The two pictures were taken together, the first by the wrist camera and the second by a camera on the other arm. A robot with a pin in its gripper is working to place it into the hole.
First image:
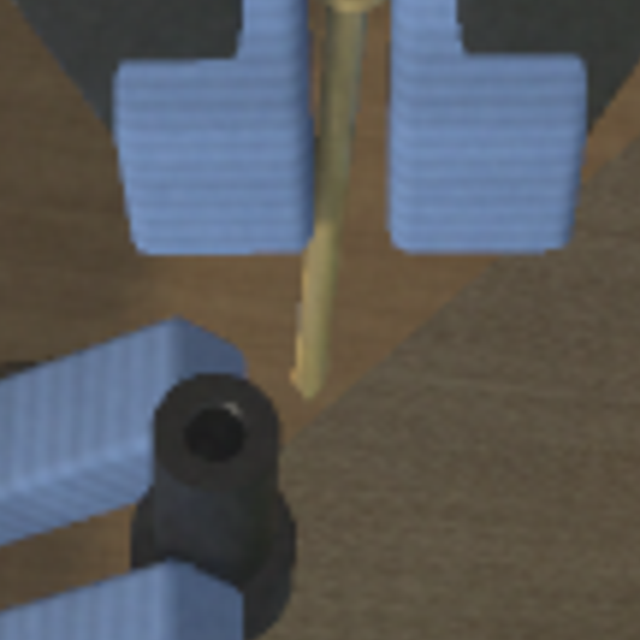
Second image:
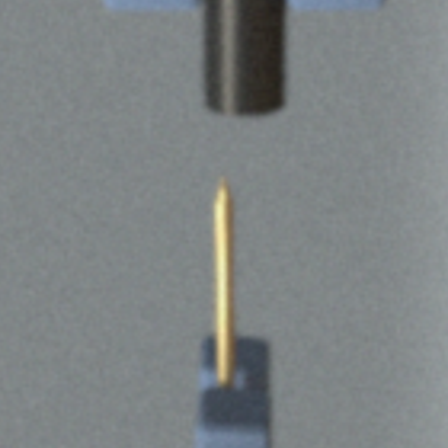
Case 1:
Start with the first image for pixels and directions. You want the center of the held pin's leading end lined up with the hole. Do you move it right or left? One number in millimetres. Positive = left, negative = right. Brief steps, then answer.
Leading end at [308, 398], hole at [215, 431]
Gap along the axis ≈ 9.7 mm
Pushed straight in, it lands at [302, 466]
Its miss has a component of 88.3 px right
Scale that way ≈ 16.84 px/mm
Offset = 88.3 / 16.84 = 5.2 mm
Final answer: 5.2

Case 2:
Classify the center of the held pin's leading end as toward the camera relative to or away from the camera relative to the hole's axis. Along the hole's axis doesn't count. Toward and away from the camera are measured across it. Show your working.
The first image: leading end at [308, 398], hole at [215, 431]
The second image: leading end at [223, 177], hole at [245, 103]
Let g be the gap along the axis, d the offset away from the first image's camera, and s the offset to the right in the first image
s ≈ 5.2 mm
In the first image it looks 2.0 mm out along the axis: 0.4 g + 0.91 d - 0.03 s = 2.0
In the second image it looks 7.4 mm out along the axis: 0.94 g - 0.02 d - 0.34 s = 7.4
Solving: g = 9.7 mm, d = -1.9 mm
Final answer: toward

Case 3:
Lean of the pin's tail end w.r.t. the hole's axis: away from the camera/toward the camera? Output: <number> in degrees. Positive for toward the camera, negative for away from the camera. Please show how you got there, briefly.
If it were straight, the pin would be seen about 24° from end-on
It's seen about 25° from end-on
Its tail end leans 25 - 24 = 1° away from the camera, so its leading end points toward the camera
Final answer: -1

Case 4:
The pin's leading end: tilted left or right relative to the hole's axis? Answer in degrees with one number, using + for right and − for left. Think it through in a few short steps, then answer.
Leading end at [308, 398]
30 mm back along its center line: [334, 137]
If it were straight, that would be at [331, 139]
The difference has a component of 2.9 px right
At about 20.99 px/mm, that's 2.9 / 20.99 = 0.1 mm
Its tail end leans asin(0.1 / 30) = 0° that way
Final answer: 0

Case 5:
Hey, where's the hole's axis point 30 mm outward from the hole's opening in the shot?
[221, 194]

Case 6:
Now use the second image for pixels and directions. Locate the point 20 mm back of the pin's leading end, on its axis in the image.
[225, 356]

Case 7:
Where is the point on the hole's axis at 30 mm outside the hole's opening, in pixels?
[246, 384]

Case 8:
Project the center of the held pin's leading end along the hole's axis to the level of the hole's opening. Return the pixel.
[223, 84]
